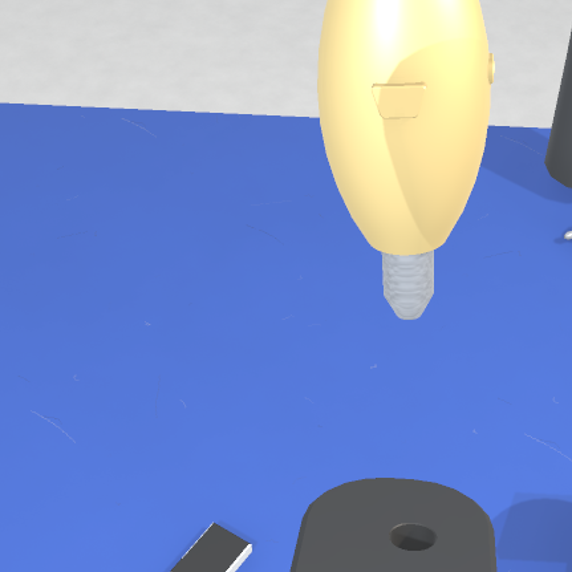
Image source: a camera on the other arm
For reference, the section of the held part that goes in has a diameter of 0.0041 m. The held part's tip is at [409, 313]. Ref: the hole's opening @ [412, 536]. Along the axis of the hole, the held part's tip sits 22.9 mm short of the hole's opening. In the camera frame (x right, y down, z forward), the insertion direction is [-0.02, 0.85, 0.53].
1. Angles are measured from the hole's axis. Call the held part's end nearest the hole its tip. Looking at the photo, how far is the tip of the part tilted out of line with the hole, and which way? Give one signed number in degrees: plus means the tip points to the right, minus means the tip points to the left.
4°
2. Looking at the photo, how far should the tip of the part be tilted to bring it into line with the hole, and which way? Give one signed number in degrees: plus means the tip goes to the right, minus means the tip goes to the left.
-4°
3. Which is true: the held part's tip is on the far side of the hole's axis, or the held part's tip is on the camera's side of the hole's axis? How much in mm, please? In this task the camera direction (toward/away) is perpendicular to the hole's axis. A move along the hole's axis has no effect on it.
camera's side, 0.4 mm
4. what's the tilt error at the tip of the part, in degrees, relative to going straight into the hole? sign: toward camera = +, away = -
-9°
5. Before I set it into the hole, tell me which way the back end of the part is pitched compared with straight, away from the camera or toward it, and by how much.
Toward the camera by 9°
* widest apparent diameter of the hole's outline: 46 px
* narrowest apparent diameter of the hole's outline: 27 px
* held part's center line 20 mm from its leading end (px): [403, 61]
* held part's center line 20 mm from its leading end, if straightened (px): [423, 51]
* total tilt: 10°
